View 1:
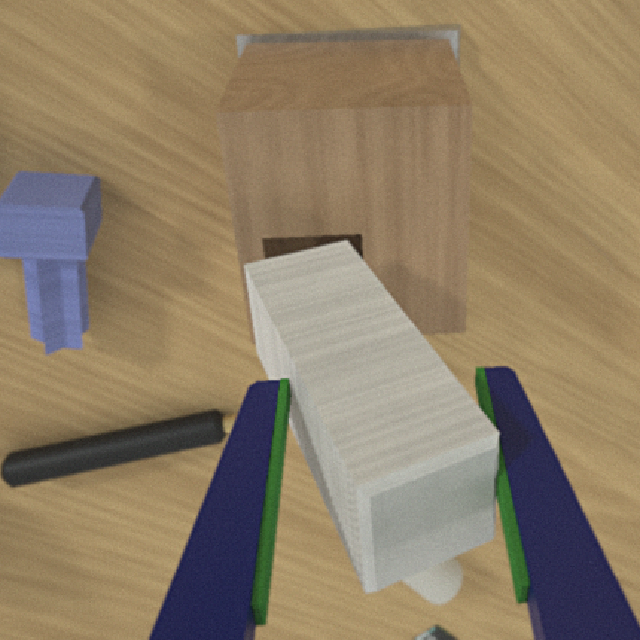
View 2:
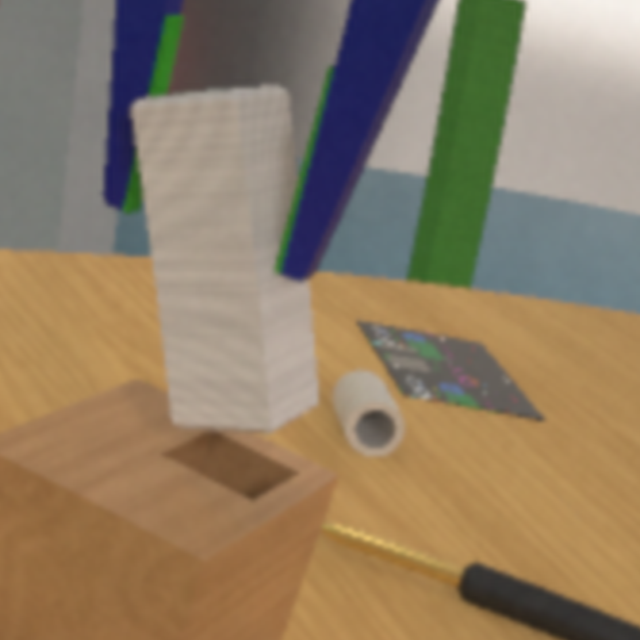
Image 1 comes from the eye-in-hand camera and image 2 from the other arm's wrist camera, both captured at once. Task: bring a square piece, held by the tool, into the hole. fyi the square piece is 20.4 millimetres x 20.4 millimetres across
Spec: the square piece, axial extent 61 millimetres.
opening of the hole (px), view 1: [316, 276]
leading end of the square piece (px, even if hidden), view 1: [300, 293]
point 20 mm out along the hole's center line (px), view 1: [310, 335]
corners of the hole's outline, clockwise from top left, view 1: [262, 238], [361, 233], [366, 312], [272, 317]
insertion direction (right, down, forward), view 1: [-0.09, -0.50, 0.86]
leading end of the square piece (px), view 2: [247, 418]
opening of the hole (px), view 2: [231, 463]
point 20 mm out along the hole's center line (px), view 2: [258, 370]
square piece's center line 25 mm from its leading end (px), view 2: [233, 287]
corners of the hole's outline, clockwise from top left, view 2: [159, 454], [211, 429], [300, 472], [253, 501]
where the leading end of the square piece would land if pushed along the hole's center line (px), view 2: [230, 474]
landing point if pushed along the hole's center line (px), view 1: [303, 260]
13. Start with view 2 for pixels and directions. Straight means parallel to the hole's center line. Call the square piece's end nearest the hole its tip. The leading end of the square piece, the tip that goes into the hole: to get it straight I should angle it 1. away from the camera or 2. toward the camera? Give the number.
1
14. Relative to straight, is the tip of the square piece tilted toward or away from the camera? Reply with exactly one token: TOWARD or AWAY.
TOWARD
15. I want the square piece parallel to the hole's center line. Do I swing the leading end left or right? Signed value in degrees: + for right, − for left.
-21
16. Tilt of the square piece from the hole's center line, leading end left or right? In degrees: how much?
right, 21°
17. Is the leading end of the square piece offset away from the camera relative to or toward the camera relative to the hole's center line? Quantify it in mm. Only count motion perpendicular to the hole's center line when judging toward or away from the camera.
toward, 5.0 mm
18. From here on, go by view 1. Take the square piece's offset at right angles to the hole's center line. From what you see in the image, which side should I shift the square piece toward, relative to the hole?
The right
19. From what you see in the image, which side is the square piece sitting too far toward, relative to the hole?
The left
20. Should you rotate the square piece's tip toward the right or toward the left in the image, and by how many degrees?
Toward the right, 21°
